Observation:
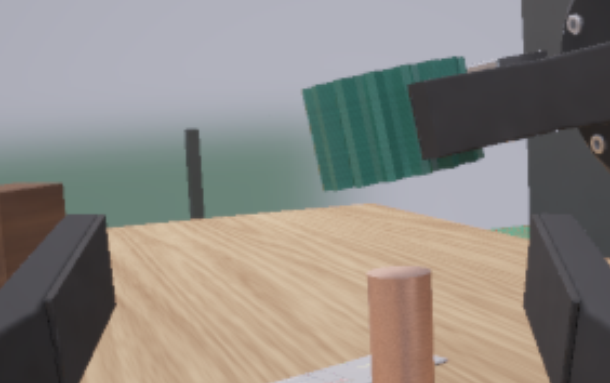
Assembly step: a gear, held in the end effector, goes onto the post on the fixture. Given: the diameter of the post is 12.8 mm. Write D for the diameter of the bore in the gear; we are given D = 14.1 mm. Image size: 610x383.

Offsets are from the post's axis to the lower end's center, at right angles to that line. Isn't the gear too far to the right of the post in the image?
Yes
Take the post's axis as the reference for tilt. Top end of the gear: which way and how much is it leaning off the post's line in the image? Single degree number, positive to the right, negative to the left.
-9°
